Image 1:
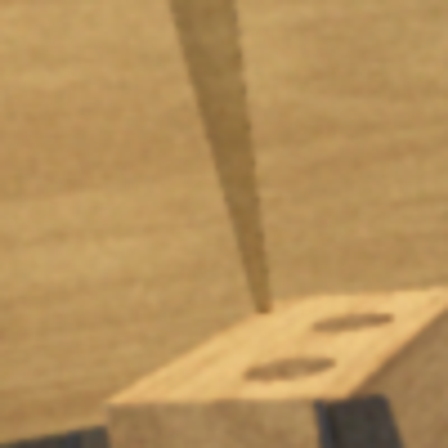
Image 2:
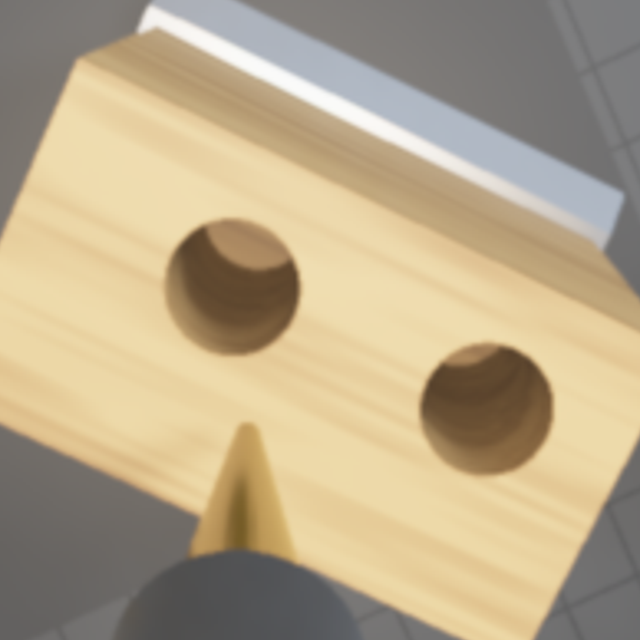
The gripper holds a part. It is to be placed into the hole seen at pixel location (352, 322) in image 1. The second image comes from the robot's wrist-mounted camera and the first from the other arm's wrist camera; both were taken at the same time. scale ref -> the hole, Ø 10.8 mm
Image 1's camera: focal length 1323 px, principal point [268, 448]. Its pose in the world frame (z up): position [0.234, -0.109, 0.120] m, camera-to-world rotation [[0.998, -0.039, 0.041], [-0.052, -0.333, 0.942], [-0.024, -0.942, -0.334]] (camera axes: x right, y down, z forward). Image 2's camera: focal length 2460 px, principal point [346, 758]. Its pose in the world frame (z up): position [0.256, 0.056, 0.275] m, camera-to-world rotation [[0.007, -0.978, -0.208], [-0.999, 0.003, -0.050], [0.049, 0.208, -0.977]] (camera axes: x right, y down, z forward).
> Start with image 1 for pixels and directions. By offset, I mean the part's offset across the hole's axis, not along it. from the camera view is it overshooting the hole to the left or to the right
to the left
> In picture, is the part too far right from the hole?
No
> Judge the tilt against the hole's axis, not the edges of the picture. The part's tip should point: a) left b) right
a
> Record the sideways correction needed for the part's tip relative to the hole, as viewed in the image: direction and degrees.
Left, 3°
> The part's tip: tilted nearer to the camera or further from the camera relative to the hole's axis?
further
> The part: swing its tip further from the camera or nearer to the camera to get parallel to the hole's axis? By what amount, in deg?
2° nearer
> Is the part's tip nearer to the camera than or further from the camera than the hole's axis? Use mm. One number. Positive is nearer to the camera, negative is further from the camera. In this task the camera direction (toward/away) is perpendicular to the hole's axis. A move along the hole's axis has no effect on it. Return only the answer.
1.9
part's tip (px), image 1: [264, 311]
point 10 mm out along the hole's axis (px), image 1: [343, 244]
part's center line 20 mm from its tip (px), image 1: [232, 152]
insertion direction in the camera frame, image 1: [0.14, 0.95, 0.29]
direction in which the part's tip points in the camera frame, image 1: [0.19, 0.93, 0.32]
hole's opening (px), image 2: [232, 287]
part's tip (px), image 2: [247, 434]
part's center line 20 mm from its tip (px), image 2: [244, 504]
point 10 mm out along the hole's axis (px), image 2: [225, 305]
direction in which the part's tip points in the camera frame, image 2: [-0.03, -0.37, 0.93]
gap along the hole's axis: 3.3 mm
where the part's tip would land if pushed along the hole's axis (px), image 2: [249, 426]
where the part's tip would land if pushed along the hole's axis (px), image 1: [268, 336]
